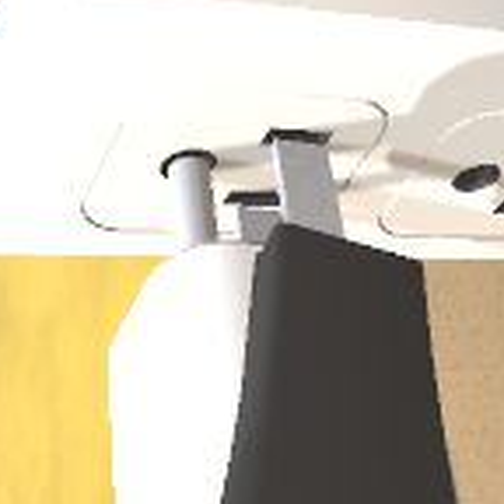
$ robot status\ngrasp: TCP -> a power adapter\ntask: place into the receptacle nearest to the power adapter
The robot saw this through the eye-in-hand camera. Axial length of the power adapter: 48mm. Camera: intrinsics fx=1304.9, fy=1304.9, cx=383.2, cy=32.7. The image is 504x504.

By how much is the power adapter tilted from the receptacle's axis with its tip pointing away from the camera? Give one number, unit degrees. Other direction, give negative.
6
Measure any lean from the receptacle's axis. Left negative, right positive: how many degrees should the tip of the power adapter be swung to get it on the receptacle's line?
-3°
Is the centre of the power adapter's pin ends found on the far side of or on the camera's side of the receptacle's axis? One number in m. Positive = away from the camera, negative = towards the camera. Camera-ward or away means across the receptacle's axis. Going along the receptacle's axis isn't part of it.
-0.0003
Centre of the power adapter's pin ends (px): (237, 173)
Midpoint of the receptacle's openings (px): (236, 167)
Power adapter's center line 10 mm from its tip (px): (247, 244)
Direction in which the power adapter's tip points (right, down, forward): [-0.19, -0.72, 0.67]
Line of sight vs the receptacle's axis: 58°
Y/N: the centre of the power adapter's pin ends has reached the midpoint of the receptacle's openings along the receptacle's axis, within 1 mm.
Yes
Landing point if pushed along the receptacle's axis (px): (235, 166)
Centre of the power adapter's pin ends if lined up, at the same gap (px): (237, 174)
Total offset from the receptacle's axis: 0.0003 m
